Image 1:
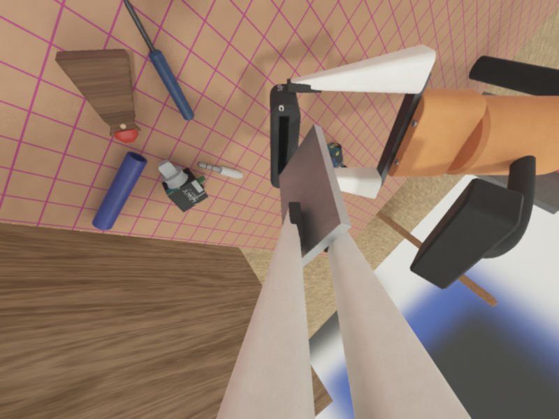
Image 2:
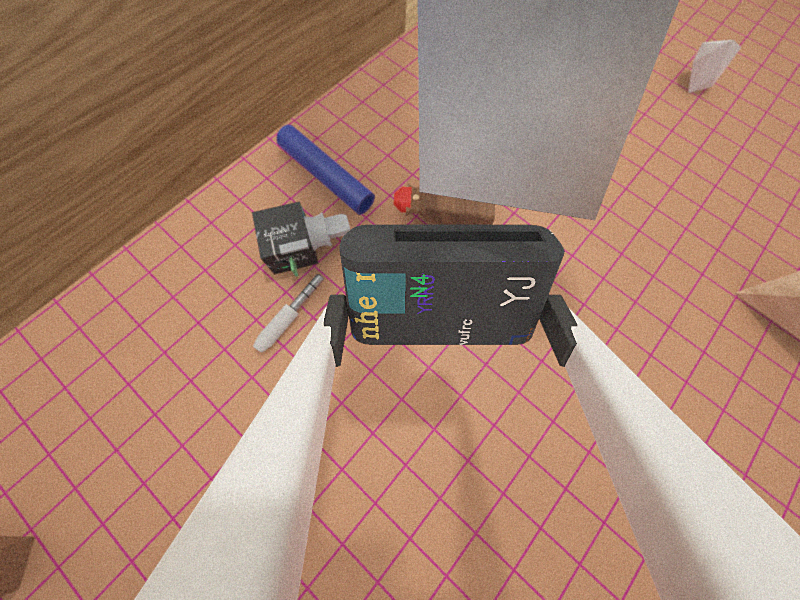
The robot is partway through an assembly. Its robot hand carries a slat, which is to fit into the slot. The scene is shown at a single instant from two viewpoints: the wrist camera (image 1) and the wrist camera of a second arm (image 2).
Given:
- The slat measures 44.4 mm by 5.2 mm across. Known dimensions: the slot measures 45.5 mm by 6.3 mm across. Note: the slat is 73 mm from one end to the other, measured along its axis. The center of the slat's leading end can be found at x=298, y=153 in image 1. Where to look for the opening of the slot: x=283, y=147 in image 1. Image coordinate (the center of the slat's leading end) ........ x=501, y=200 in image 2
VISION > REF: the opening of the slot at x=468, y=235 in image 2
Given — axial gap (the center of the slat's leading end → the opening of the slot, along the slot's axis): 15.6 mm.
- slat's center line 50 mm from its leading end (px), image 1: x=307, y=213
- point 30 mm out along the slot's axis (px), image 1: x=285, y=174
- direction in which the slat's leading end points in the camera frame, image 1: [-0.04, -0.75, 0.66]
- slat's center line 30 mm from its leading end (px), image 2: x=524, y=61
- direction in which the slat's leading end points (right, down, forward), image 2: [0.05, 0.74, 0.68]
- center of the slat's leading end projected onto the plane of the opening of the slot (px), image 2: x=491, y=251
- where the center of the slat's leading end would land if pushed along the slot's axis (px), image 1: x=296, y=141

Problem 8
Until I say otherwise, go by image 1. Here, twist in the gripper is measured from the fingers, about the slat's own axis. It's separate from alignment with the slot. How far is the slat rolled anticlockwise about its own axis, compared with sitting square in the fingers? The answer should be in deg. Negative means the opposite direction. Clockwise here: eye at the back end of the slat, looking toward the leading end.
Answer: -26

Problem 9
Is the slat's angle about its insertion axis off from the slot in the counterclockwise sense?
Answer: No.

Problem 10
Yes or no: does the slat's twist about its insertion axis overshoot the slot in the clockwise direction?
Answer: Yes

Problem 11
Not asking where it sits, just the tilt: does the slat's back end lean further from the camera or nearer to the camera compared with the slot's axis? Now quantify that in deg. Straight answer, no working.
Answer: further, 3°

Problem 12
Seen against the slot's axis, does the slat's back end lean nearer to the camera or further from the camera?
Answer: further

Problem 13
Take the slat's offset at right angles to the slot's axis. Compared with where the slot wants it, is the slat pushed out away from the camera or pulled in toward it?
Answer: Pulled in

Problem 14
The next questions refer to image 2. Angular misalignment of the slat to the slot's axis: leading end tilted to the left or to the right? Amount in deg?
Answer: right, 3°

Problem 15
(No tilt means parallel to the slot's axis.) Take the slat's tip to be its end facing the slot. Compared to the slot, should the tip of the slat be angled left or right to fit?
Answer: Left.
